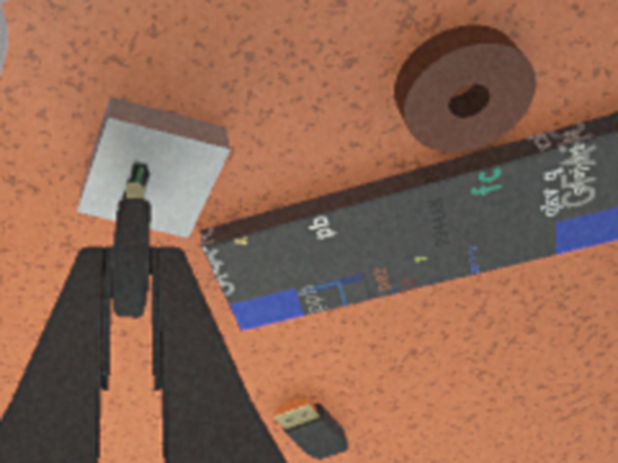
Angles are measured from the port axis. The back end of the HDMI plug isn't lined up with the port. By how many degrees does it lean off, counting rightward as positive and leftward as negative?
-2°
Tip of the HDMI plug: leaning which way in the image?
Right
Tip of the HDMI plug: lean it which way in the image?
Left
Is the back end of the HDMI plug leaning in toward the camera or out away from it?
toward
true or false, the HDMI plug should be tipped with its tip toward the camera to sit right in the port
true
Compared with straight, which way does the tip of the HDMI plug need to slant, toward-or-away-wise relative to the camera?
Toward the camera
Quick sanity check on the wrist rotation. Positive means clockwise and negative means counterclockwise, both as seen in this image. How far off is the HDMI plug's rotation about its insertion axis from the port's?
-17°
